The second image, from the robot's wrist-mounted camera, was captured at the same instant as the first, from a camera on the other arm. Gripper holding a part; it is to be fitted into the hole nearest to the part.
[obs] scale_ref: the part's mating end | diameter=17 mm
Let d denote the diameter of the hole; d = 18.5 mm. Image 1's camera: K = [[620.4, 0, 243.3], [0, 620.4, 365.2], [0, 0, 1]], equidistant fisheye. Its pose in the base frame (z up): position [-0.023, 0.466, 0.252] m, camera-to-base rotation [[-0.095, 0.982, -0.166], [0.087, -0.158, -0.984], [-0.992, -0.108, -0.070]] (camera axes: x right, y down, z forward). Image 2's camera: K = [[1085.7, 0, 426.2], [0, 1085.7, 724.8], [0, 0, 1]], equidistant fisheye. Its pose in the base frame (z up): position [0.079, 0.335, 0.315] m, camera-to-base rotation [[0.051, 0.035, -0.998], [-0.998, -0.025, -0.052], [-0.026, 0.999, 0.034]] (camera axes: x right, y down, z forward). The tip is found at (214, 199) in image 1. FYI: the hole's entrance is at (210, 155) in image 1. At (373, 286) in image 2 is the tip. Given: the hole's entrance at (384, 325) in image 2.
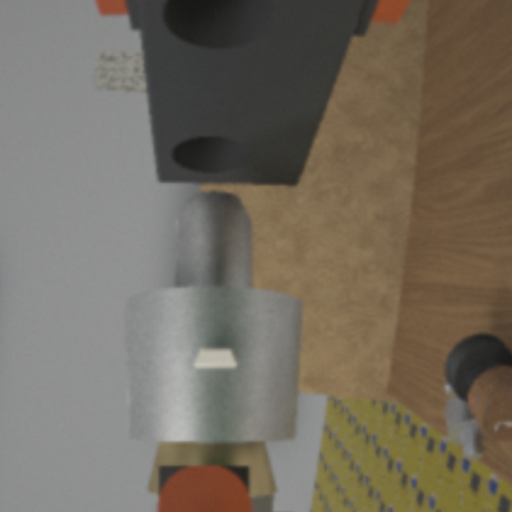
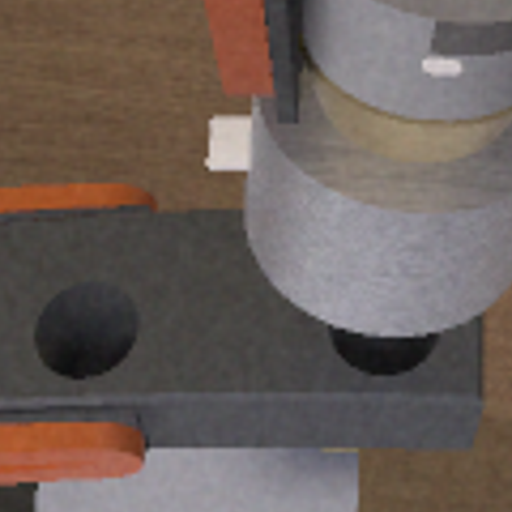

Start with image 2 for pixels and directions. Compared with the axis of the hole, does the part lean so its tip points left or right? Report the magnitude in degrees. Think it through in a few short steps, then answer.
Tip at (373, 286)
50 mm back along its center line: (413, 99)
If it were straight, that would be at (377, 96)
The difference has a component of 35.4 px right
At about 8.82 px/mm, that's 35.4 / 8.82 = 4.0 mm
Its back end leans asin(4.0 / 50) = 5° that way, so its tip points left
=> Left, 5°
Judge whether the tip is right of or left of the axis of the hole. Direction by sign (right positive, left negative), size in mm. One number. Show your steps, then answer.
Tip at (373, 286), hole at (384, 325)
Gap along the axis ≈ 12.5 mm
Pushed straight in, it lands at (373, 319)
Its miss has a component of 11.1 px left
Scale that way ≈ 6.05 px/mm
Offset = 11.1 / 6.05 = 1.8 mm
=> -1.8
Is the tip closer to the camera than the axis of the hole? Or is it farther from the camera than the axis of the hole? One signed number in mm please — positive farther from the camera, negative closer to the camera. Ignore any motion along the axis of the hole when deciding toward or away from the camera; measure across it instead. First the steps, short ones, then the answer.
Image 2: tip at (373, 286), hole at (384, 325)
Image 1: tip at (214, 199), hole at (210, 155)
Let g be the gap along the axis, d the offset away from image 2's camera, and s the offset to the right in image 2
s ≈ -1.8 mm
In image 2 it looks 6.1 mm out along the axis: 0.42 g + 0.91 d + 0.01 s = 6.1
In image 1 it looks 10.1 mm out along the axis: 0.88 g + 0.01 d + 0.48 s = 10.1
Solving: g = 12.4 mm, d = 1.0 mm
=> 1.0
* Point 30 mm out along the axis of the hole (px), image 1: (208, 275)
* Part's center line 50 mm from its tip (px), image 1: (212, 423)
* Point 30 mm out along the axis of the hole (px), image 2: (387, 238)
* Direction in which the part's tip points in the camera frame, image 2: [-0.13, 0.06, 0.99]
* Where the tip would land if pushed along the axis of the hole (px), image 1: (215, 151)
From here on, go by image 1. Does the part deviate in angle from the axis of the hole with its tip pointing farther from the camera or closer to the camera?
Closer
